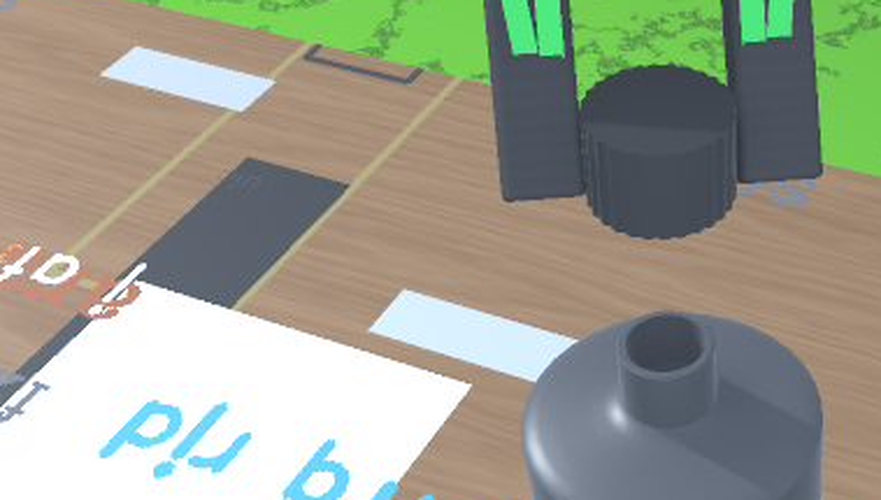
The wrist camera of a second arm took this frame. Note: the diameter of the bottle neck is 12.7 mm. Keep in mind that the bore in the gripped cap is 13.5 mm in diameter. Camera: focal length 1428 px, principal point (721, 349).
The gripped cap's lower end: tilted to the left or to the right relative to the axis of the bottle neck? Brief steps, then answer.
Lower end at (661, 191)
10 mm back along its center line: (658, 121)
If it were straight, that would be at (655, 121)
The difference has a component of 3.5 px to the right
At about 8.85 px/mm, that's 3.5 / 8.85 = 0.4 mm
Its back end leans asin(0.4 / 10) = 2° that way, so its lower end points to the left
Answer: left

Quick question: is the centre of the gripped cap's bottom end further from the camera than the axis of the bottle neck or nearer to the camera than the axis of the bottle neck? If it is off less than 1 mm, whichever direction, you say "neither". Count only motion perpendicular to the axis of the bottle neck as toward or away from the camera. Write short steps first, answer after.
Lower end at (661, 191), bottle neck at (665, 343)
Gap along the axis ≈ 23.1 mm
Pushed straight on, it lands at (672, 332)
Its miss has a component of 10.5 px further from the camera
Scale that way ≈ 5.41 px/mm
Offset = 10.5 / 5.41 = 1.9 mm
Answer: further
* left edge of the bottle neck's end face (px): (615, 347)
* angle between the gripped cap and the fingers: 38°
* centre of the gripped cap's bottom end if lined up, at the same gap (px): (652, 202)
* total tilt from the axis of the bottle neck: 2°
